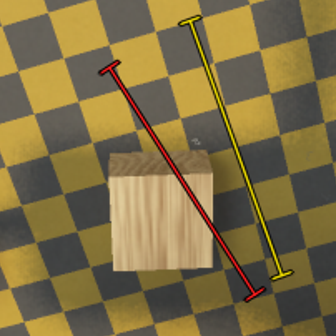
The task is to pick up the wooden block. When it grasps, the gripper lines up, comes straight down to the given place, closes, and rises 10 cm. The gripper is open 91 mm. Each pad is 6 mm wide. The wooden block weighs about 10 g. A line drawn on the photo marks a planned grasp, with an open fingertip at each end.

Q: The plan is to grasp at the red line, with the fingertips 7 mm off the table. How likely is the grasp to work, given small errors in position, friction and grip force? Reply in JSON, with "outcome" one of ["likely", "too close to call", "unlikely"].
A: {"outcome": "unlikely"}
